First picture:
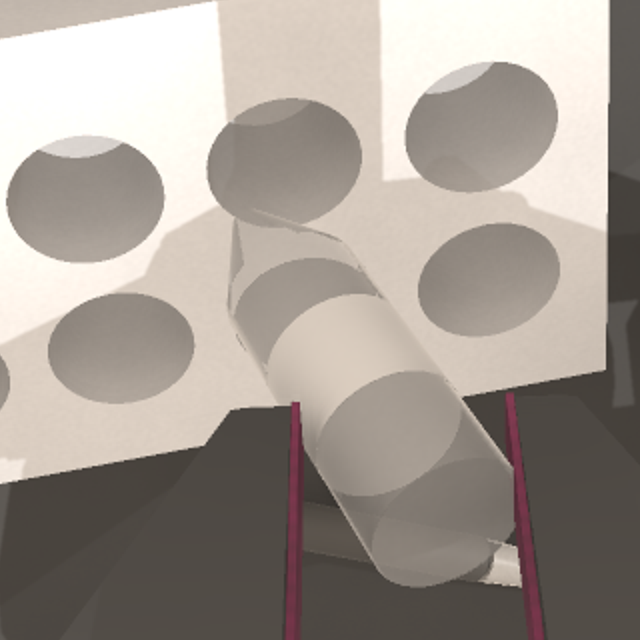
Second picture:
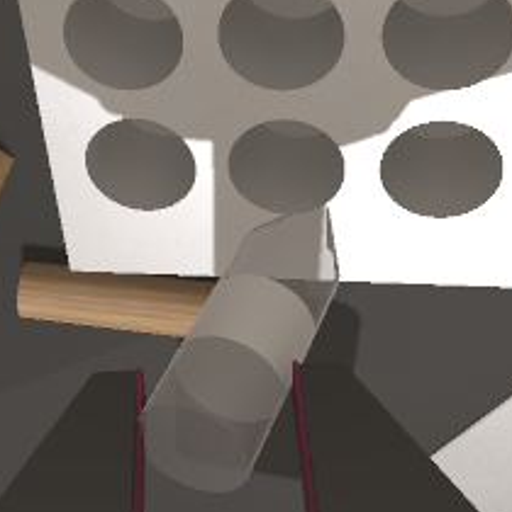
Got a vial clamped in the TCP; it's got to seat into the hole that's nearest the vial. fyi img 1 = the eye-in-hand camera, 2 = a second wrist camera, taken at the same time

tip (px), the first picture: (248, 223)
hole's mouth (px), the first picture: (284, 164)
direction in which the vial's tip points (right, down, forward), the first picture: [-0.36, -0.54, 0.76]
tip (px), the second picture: (317, 210)
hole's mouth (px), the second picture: (286, 168)
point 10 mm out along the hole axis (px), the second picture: (279, 207)
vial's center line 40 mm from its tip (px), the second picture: (217, 400)
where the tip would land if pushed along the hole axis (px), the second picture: (322, 170)
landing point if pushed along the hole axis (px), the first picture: (236, 171)
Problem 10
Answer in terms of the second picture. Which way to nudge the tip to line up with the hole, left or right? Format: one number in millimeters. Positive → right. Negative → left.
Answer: -5.5
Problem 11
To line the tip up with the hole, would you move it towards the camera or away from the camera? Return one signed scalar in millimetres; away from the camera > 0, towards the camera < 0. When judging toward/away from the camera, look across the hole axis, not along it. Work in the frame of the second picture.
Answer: +0.4
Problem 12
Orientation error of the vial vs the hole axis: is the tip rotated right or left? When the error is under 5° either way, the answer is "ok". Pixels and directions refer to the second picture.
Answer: right
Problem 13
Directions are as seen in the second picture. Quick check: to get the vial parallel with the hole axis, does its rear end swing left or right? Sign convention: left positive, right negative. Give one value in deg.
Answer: -13
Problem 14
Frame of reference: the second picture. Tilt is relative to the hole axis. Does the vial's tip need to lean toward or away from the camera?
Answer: It needs to lean away from the camera.
